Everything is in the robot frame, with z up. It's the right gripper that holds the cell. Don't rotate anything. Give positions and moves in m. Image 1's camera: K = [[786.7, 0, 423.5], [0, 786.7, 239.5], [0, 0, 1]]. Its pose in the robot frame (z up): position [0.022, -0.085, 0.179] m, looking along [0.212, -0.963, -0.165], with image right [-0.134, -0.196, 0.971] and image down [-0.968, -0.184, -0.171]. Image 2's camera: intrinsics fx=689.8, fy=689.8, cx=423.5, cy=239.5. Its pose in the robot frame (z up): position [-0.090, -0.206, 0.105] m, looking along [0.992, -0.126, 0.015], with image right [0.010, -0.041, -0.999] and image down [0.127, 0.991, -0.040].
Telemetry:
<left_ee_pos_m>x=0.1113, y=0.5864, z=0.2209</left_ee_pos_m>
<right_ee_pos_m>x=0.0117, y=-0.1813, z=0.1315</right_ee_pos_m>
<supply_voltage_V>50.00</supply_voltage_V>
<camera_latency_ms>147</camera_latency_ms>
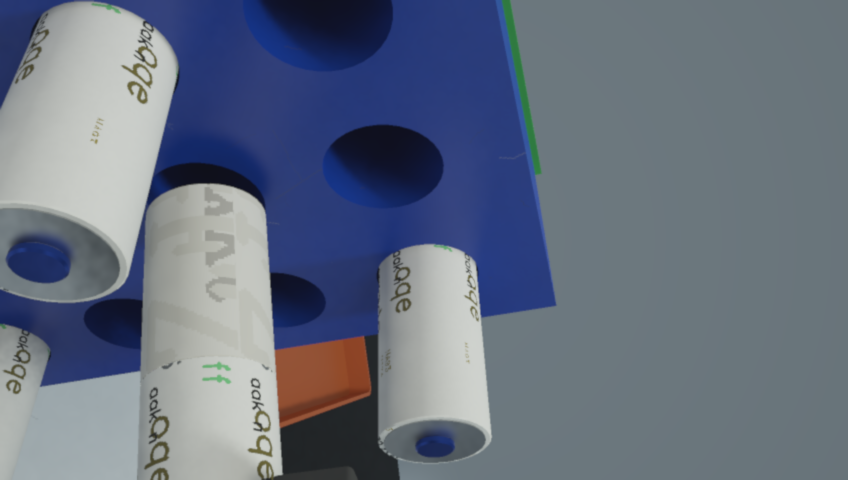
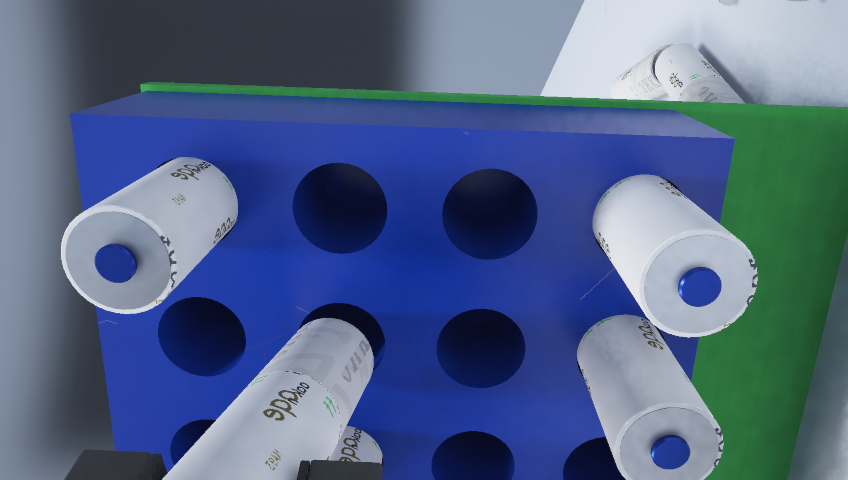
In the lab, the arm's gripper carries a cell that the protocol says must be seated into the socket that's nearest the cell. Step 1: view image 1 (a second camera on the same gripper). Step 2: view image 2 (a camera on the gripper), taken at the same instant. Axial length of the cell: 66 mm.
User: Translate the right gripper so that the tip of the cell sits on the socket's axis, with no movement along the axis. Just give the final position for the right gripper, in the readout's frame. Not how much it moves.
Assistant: x=0.0111, y=-0.1826, z=0.1301
